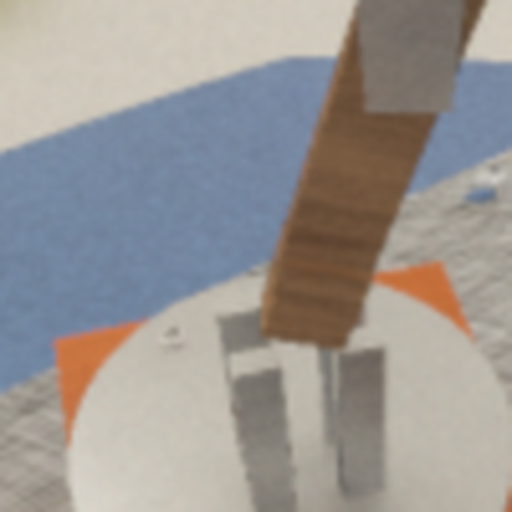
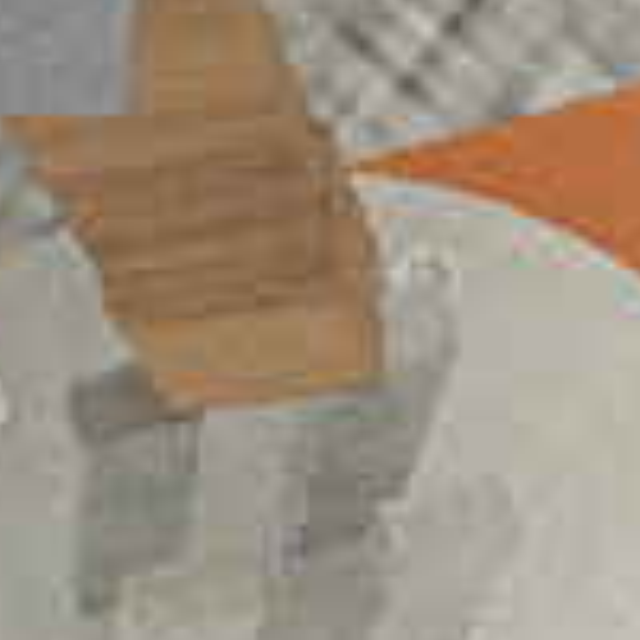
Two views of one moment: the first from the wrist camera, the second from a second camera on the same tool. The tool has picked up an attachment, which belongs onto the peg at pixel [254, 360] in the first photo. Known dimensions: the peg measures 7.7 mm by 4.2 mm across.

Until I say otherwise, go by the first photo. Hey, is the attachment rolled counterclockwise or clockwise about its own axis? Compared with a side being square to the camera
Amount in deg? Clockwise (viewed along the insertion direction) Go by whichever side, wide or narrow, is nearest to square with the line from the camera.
Counterclockwise, 13.8°
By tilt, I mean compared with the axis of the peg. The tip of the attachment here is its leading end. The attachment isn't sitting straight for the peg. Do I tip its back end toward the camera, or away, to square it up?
Away
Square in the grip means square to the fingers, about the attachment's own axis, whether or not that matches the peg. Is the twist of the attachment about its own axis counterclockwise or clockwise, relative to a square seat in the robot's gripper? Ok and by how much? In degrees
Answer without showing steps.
Clockwise, 1.6°
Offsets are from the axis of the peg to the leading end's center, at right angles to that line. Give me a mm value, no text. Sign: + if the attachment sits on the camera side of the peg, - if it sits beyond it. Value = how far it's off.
-1
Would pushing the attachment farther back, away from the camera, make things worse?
Yes
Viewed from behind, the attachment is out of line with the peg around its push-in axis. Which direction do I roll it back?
Counterclockwise
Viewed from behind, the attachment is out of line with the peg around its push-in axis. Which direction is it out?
Clockwise
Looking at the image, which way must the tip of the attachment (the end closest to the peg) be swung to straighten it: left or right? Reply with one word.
right
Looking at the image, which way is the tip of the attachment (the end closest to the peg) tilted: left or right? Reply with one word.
left
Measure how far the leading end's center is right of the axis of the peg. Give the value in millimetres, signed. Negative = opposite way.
+8
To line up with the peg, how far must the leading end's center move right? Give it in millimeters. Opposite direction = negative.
-8
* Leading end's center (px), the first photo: (303, 321)
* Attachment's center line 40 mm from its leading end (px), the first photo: (375, 120)
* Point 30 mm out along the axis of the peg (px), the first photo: (236, 212)
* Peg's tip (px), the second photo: (391, 327)
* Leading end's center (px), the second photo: (274, 327)
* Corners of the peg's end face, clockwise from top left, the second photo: (319, 312), (443, 277), (463, 343), (339, 378)
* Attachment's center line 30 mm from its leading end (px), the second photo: (148, 93)
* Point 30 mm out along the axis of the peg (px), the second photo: (453, 118)
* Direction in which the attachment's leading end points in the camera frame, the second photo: [0.28, 0.16, 0.95]
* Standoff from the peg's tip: 6 mm
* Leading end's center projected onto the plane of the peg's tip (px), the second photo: (267, 364)
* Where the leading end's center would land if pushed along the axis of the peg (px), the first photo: (305, 349)
